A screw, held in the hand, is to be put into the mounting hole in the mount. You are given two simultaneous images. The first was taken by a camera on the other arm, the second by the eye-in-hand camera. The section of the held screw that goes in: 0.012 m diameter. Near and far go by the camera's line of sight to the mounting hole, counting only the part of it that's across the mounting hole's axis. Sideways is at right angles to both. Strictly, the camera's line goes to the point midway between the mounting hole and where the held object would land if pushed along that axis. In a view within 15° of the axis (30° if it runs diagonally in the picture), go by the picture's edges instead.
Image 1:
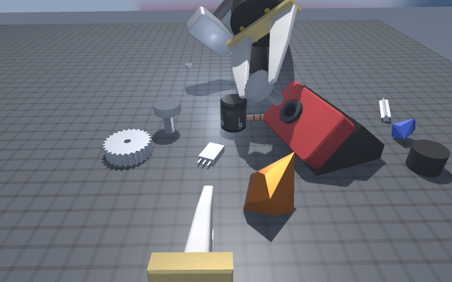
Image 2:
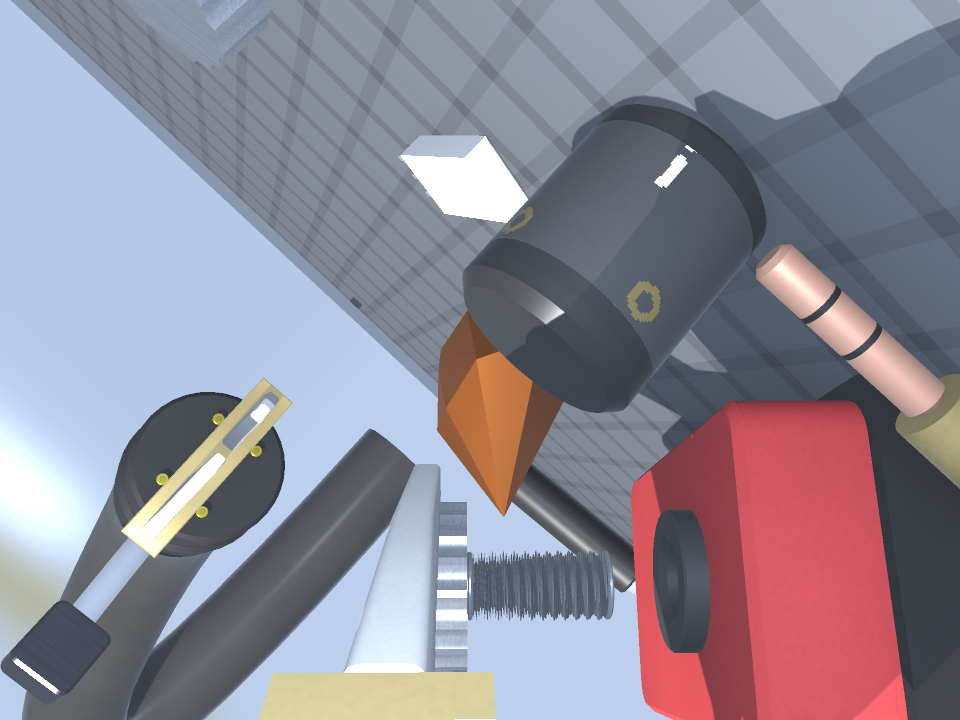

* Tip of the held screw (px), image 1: (278, 100)
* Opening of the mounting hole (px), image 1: (289, 110)
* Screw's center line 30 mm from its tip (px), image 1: (258, 85)
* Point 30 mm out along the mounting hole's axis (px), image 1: (269, 96)
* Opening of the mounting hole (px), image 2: (667, 579)
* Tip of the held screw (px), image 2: (608, 584)
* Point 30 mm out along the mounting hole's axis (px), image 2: (502, 580)
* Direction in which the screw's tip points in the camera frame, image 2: [1.00, 0.00, 0.01]
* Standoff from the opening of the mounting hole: 11.9 mm
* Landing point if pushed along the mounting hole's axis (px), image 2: (677, 584)
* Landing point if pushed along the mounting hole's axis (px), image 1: (286, 106)
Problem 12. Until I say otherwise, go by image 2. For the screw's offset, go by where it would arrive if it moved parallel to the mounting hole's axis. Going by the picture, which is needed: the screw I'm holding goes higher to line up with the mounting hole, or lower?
higher
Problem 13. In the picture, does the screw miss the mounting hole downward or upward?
It misses downward in the picture.
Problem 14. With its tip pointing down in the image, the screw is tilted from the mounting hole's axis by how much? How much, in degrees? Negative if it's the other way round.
0
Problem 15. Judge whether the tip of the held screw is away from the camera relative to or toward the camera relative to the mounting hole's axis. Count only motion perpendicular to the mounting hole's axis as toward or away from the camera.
Toward
